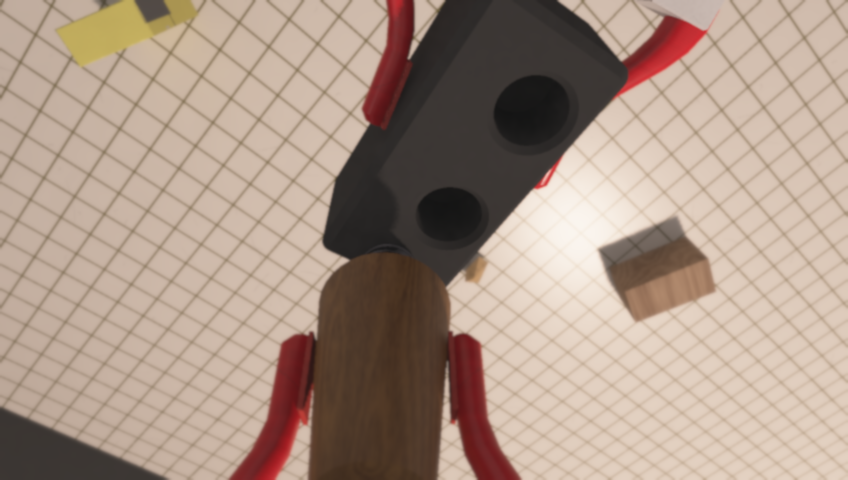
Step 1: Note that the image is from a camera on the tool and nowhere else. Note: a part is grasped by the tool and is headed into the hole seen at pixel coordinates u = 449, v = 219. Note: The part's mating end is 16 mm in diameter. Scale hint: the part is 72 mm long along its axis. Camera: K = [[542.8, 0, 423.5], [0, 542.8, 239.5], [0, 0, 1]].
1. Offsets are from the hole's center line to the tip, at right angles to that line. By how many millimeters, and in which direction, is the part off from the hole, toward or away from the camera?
15 mm away from the camera

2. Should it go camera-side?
Yes.

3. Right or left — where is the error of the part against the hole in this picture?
Left

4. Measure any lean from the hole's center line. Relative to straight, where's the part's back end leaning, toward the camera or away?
It's leaning toward the camera.

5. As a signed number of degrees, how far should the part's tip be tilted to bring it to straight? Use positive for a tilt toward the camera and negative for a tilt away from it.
+11°

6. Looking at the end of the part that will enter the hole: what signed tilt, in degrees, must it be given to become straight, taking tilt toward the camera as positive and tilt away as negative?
11°
